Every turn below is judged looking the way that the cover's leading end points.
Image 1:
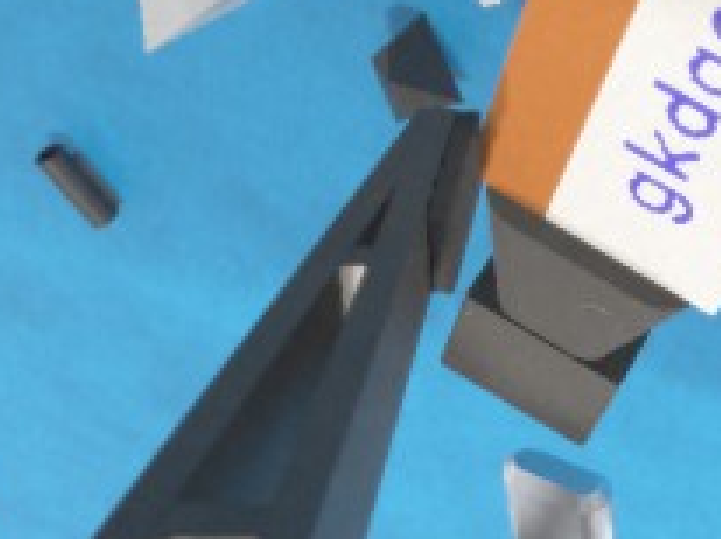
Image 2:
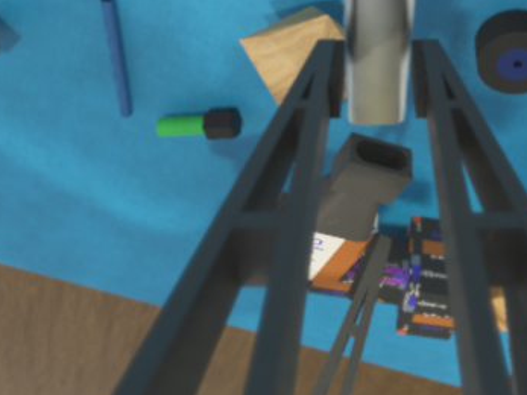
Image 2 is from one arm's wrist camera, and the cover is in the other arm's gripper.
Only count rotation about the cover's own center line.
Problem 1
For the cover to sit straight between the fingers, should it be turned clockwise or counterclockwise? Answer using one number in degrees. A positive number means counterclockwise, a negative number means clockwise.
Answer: 23
